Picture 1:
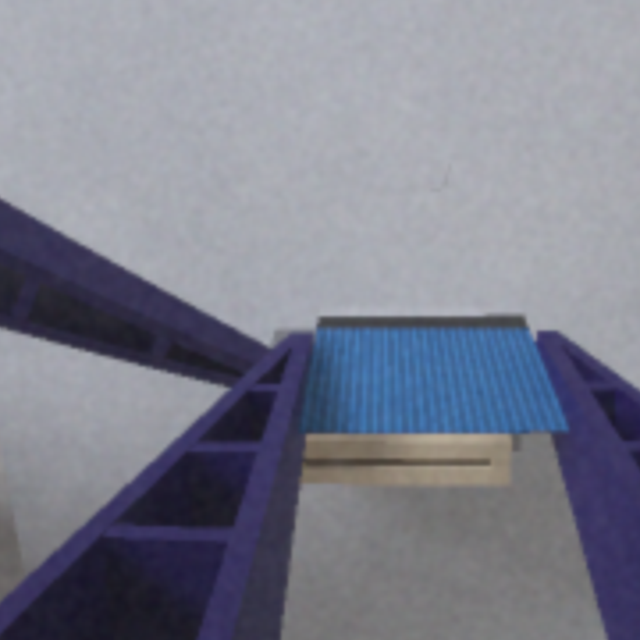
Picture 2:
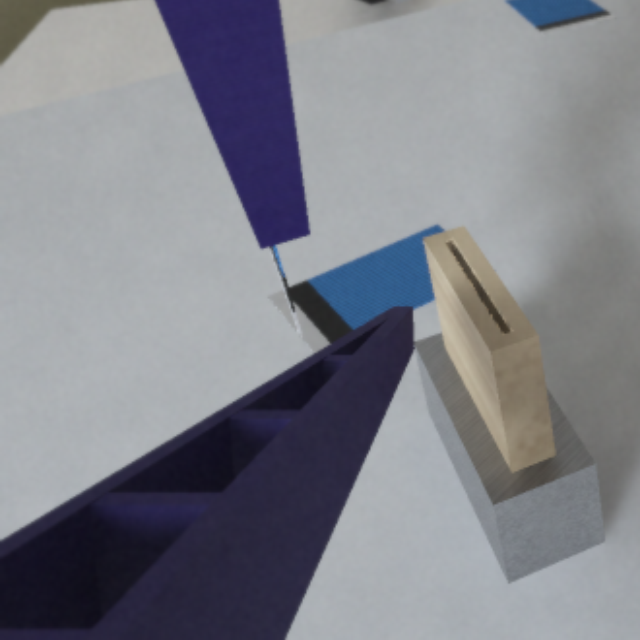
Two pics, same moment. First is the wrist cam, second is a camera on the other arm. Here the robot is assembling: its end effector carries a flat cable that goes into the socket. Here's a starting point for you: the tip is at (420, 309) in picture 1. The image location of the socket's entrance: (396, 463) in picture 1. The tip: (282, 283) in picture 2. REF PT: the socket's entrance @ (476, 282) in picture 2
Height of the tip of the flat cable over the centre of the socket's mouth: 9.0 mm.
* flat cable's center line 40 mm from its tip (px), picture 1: (432, 411)
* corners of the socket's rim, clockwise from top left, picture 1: (303, 459), (489, 460), (489, 467), (303, 465)
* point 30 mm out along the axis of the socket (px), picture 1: (399, 552)
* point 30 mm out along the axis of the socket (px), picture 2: (447, 120)
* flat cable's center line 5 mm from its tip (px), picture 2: (274, 256)
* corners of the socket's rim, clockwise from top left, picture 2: (445, 241), (452, 239), (510, 330), (503, 332)
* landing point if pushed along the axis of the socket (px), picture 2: (296, 329)
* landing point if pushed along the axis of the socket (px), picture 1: (418, 292)
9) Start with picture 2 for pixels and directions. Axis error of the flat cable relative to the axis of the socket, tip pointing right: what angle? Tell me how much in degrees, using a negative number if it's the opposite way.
0
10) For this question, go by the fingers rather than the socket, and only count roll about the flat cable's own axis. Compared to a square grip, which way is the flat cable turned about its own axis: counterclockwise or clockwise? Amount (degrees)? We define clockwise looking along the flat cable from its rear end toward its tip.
0°
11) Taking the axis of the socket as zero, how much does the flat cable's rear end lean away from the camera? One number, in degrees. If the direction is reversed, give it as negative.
0
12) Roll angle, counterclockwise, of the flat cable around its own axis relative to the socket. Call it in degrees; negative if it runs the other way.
+1
